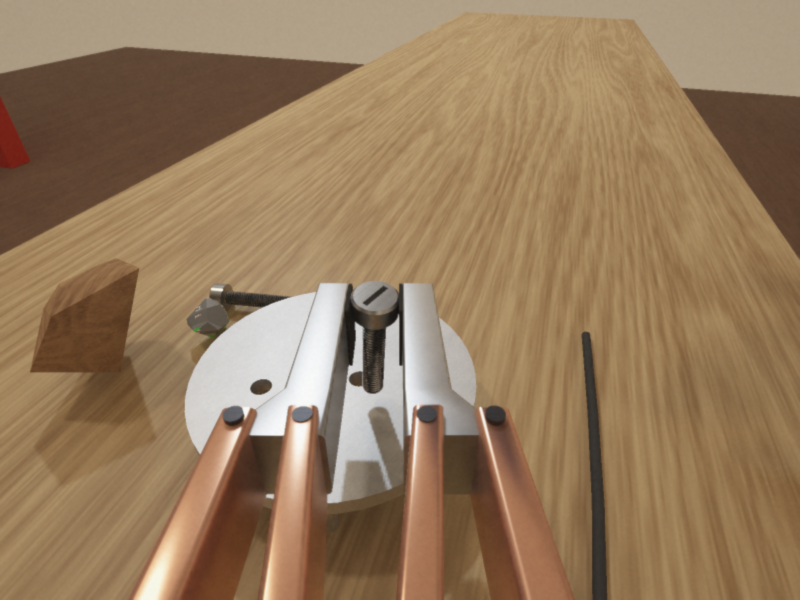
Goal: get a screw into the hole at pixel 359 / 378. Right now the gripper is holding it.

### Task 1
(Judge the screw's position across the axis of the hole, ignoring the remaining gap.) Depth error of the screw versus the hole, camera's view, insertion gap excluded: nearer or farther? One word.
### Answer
nearer
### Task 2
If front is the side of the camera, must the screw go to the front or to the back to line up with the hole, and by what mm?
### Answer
To the back, 11.2 mm.
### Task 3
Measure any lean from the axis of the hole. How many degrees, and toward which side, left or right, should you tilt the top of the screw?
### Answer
2.0 degrees, left
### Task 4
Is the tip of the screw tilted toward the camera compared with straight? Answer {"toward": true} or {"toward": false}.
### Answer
{"toward": false}
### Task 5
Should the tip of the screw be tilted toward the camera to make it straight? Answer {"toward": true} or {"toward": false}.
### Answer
{"toward": true}
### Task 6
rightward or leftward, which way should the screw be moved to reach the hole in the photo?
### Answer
leftward
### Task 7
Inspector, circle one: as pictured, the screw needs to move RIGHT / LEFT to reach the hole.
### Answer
Left
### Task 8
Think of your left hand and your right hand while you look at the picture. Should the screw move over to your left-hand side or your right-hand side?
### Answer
It should move over to the left-hand side.
